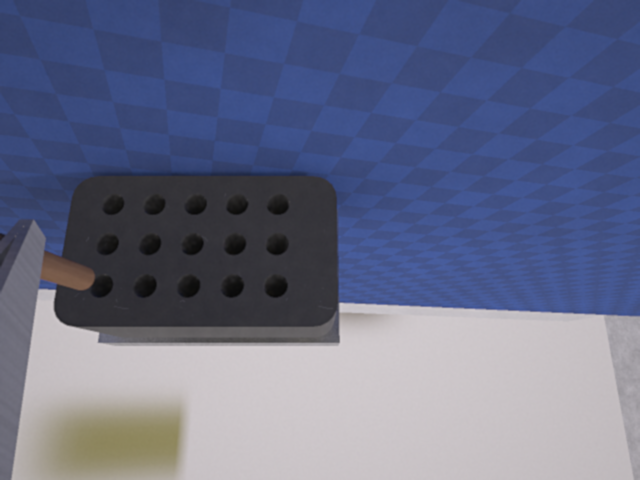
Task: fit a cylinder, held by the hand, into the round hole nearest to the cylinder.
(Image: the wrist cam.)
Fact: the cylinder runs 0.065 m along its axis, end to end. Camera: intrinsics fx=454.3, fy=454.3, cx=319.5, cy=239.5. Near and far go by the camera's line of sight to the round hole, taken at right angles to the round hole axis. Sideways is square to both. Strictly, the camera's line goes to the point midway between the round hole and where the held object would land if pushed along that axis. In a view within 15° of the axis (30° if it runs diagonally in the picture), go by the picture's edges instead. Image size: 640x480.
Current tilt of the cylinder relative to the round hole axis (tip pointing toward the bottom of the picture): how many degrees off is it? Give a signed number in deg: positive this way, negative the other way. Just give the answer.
-2
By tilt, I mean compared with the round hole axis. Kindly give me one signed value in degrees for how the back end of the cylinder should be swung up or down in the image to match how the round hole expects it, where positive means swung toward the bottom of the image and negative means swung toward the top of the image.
-2°
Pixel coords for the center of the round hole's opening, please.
[101, 285]
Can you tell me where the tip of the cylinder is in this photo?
[83, 278]
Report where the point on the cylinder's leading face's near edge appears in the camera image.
[92, 282]
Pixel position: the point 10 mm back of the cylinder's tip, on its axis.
[62, 271]
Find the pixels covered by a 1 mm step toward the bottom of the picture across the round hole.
3.7
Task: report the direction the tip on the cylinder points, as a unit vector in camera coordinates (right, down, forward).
[0.00, 0.25, 0.97]
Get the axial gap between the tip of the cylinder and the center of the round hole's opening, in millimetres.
10.0
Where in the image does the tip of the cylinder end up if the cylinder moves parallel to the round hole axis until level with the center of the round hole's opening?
[101, 286]
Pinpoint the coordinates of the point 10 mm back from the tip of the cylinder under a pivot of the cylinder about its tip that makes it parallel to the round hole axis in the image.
[63, 269]
